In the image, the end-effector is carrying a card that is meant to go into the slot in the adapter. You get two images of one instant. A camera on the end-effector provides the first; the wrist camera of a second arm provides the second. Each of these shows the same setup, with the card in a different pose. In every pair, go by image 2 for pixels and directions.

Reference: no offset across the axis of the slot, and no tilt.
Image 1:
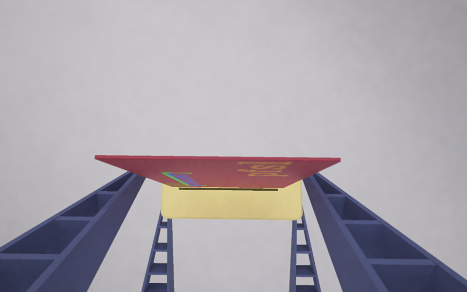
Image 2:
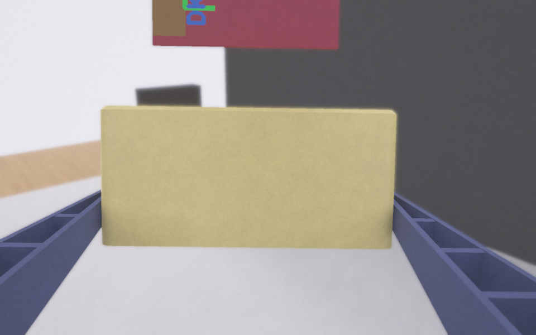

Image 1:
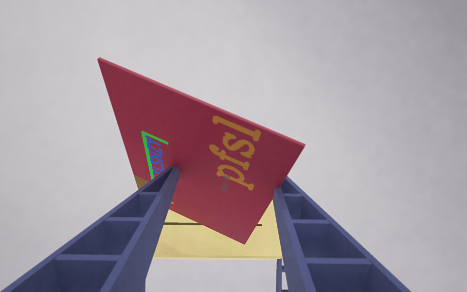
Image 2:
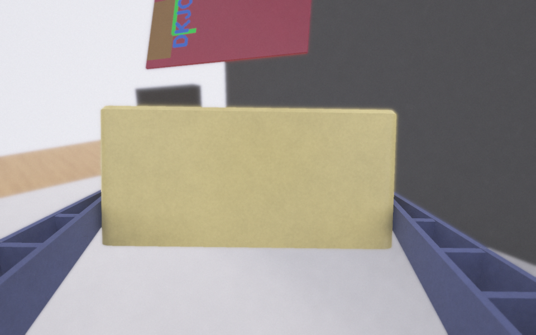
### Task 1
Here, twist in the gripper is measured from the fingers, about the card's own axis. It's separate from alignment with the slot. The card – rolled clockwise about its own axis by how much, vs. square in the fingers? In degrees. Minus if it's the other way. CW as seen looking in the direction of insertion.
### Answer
22
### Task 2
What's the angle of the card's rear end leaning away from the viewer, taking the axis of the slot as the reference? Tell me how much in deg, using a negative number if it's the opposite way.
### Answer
10
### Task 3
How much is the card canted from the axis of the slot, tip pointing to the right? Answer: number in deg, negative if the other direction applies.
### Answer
-5
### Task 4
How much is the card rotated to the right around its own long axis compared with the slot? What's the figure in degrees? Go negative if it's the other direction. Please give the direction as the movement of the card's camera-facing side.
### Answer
-24
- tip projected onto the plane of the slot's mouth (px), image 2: x=218, y=112

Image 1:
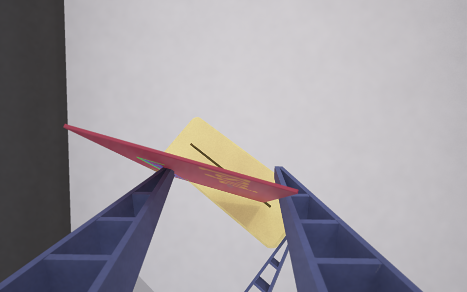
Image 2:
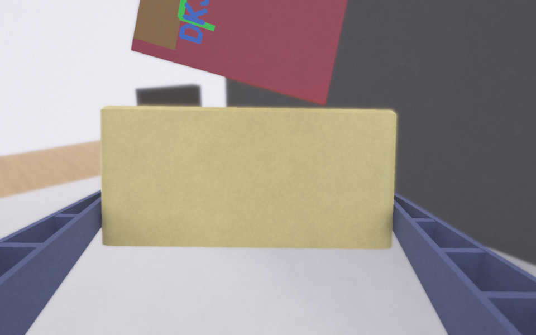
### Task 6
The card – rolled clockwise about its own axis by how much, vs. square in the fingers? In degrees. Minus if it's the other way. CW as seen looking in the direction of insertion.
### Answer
15
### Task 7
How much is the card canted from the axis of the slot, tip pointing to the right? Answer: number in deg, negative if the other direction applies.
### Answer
-11
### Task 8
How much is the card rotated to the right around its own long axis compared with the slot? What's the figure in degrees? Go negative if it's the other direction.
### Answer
23
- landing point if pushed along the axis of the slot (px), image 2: x=238, y=109
